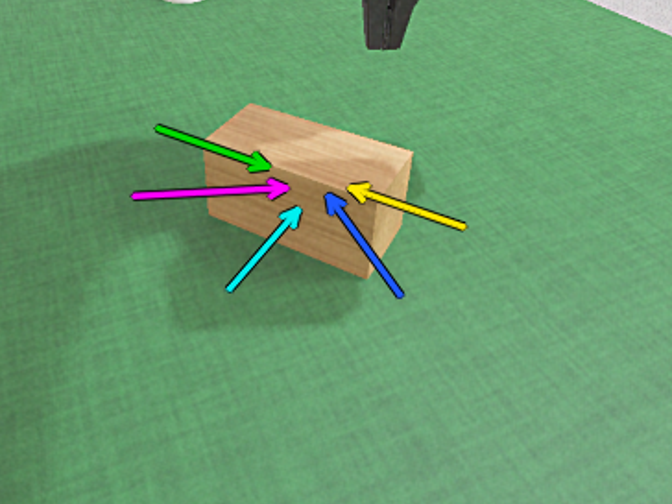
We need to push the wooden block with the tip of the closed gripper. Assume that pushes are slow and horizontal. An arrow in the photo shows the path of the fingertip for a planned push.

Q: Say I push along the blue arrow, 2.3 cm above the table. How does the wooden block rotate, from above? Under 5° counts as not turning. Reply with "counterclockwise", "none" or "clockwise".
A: counterclockwise
